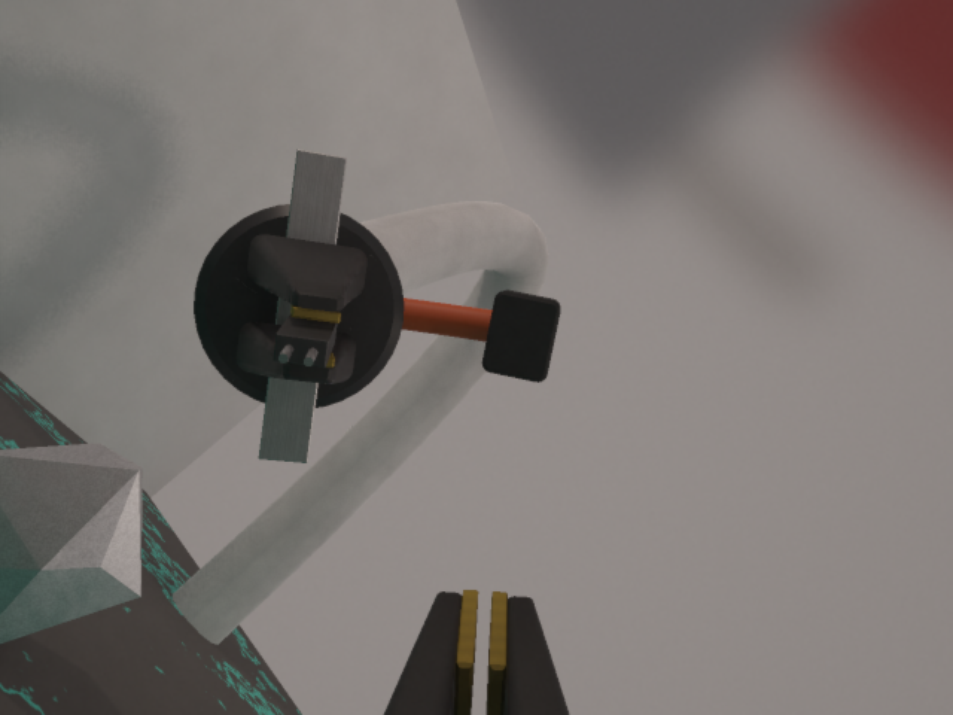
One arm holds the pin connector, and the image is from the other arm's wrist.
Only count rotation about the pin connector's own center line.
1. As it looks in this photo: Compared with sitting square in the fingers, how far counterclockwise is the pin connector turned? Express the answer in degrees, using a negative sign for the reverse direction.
0
